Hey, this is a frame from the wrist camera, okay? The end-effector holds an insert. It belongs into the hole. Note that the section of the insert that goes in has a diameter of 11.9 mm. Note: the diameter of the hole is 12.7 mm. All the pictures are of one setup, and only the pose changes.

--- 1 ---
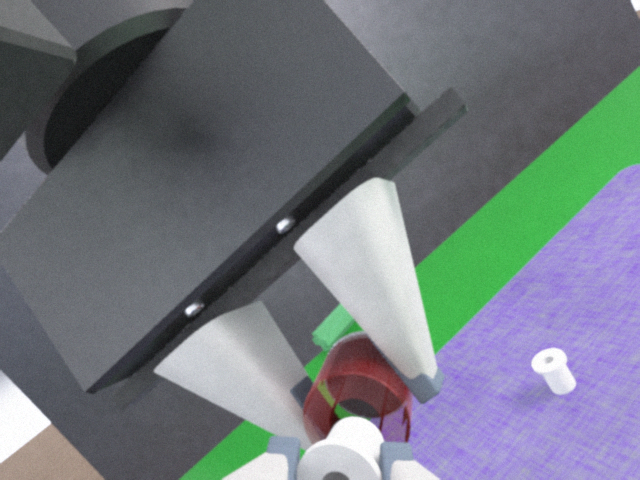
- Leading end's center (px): (356, 444)
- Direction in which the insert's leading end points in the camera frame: [0.27, -0.06, 0.96]
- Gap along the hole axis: 11.2 mm

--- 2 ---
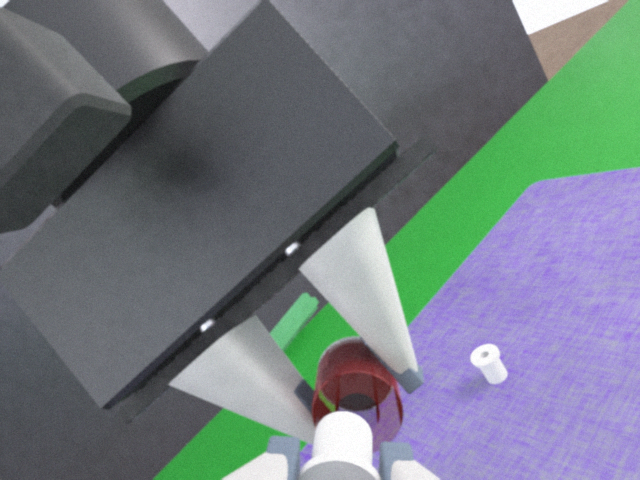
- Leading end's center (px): (343, 436)
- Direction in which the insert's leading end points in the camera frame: [0.09, -0.27, 0.96]
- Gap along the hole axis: 32.4 mm

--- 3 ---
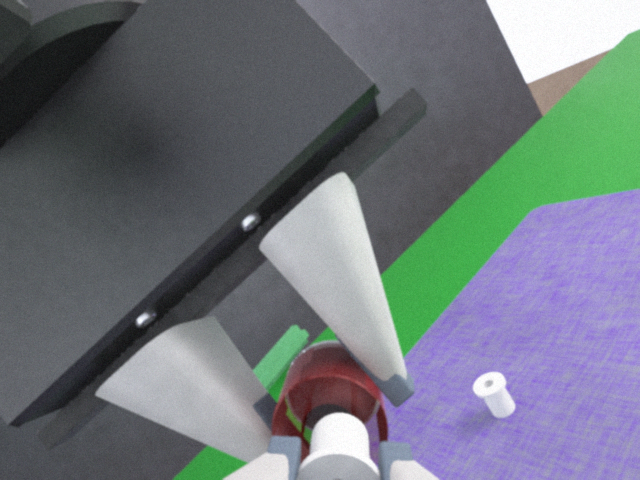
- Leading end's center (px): (339, 439)
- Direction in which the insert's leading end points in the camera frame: [0.06, -0.18, 0.98]
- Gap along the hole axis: 2.9 mm

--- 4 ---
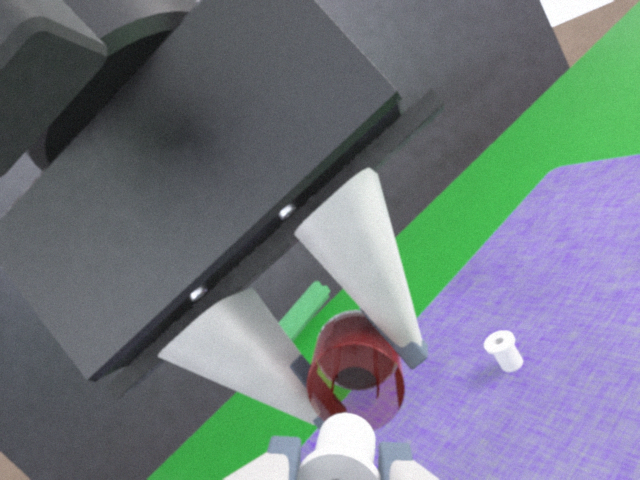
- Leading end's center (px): (347, 439)
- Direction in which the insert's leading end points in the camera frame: [0.15, -0.19, 0.97]
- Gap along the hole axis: 24.7 mm

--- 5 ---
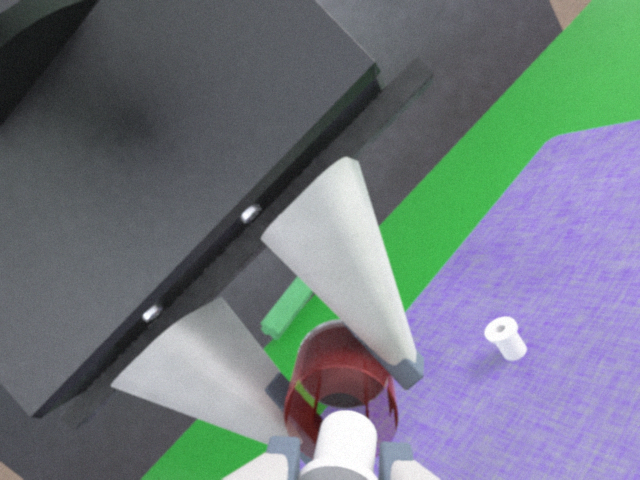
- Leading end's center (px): (348, 434)
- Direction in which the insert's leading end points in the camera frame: [0.16, -0.34, 0.93]
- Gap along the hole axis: 5.8 mm

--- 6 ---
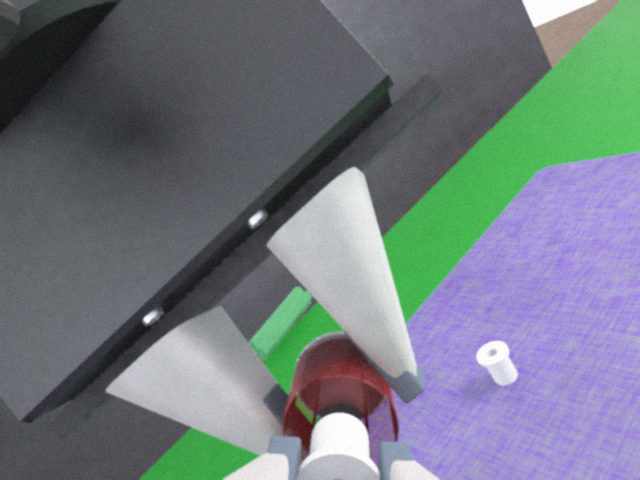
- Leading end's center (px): (339, 439)
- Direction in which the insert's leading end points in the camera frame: [0.06, -0.18, 0.98]
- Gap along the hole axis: 3.6 mm

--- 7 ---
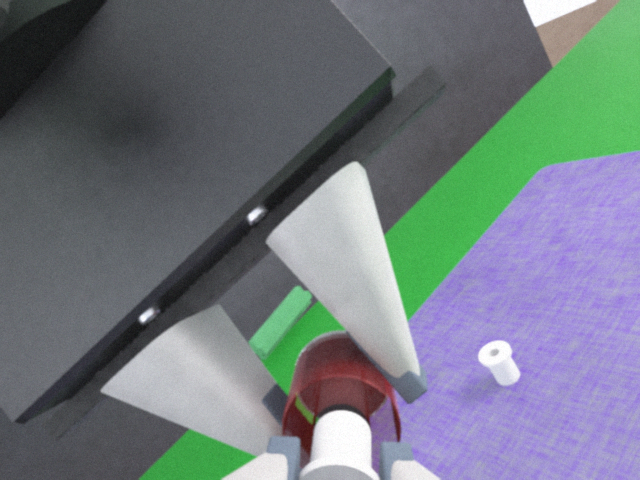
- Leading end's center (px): (342, 434)
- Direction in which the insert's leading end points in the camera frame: [0.08, -0.32, 0.94]
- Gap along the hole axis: 1.2 mm

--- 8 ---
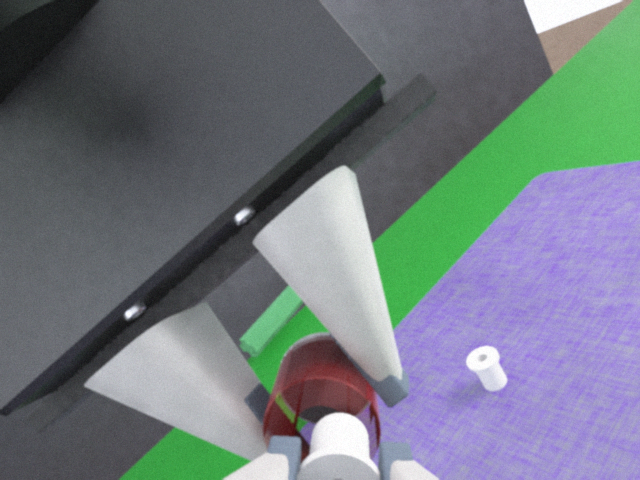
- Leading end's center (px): (339, 439)
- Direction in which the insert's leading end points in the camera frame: [0.06, -0.18, 0.98]
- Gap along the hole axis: 1.5 mm
